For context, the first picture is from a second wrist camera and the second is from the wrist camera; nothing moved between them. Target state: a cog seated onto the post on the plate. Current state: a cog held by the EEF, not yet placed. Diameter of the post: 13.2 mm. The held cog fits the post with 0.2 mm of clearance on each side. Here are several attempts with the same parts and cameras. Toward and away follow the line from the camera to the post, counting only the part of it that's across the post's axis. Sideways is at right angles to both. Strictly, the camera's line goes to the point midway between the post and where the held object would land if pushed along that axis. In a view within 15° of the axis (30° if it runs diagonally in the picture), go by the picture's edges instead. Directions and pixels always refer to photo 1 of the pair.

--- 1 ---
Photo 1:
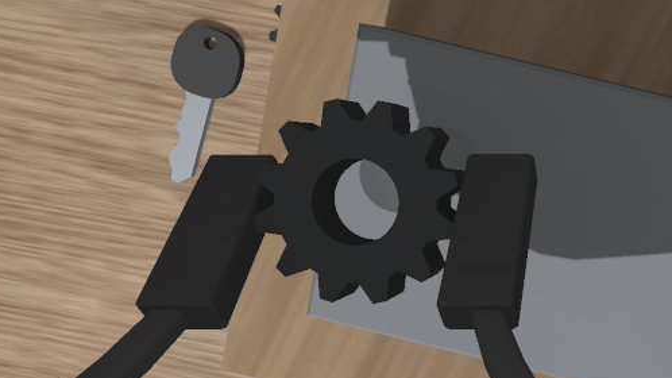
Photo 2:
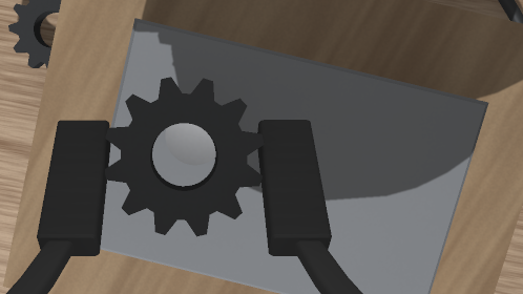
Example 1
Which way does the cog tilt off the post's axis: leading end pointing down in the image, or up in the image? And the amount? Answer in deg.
down, 4°

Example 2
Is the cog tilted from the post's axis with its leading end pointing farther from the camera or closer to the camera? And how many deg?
farther, 4°

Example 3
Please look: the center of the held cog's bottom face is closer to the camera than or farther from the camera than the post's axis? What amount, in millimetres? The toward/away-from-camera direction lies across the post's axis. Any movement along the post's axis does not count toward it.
farther, 3 mm
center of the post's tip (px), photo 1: (396, 174)

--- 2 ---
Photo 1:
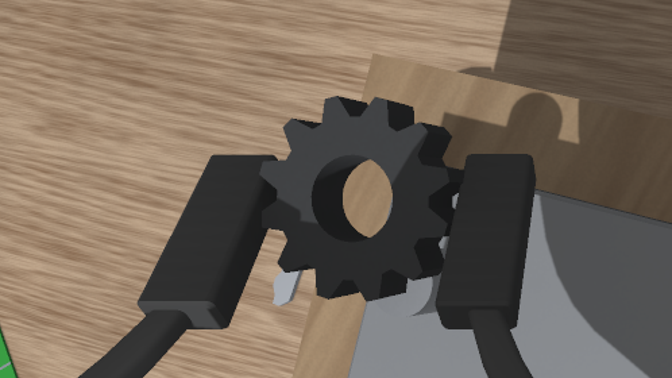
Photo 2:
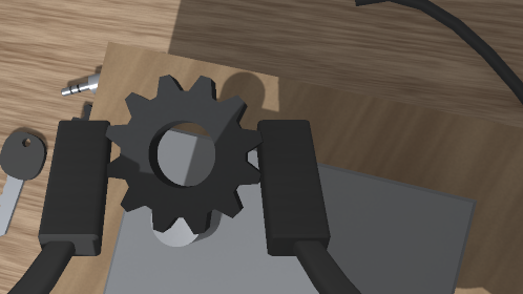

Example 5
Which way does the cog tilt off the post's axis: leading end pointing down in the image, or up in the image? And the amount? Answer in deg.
up, 3°

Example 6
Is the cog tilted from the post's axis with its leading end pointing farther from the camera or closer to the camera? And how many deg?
farther, 4°

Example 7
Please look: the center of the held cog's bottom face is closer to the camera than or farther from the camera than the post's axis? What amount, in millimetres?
closer, 8 mm
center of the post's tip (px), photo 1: (401, 283)

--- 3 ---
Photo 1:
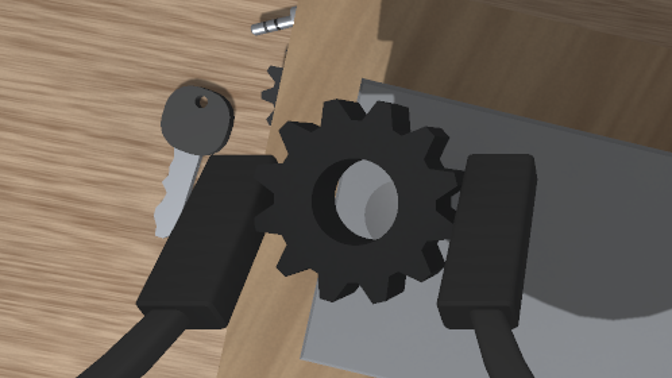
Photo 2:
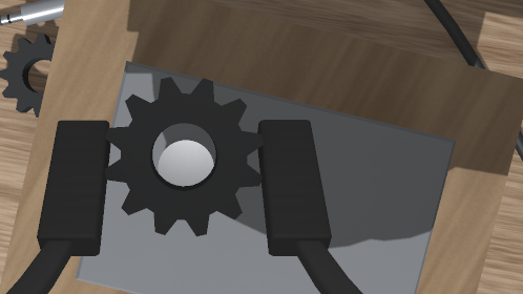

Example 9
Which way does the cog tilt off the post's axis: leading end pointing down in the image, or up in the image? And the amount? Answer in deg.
0°

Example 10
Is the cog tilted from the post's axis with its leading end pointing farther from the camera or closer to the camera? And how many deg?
0°
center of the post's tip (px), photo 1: (400, 216)

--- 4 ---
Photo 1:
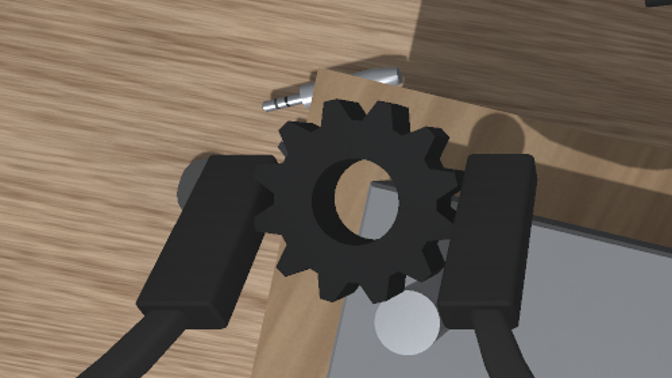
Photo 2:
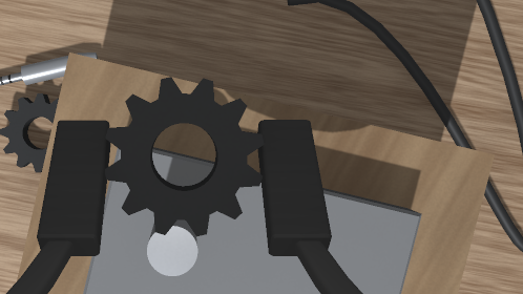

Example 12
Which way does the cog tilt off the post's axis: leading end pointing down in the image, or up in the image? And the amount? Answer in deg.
0°

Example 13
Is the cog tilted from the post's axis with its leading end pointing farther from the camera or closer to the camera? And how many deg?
0°

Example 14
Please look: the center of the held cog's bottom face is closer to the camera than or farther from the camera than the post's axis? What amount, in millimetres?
closer, 13 mm
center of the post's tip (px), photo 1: (407, 322)
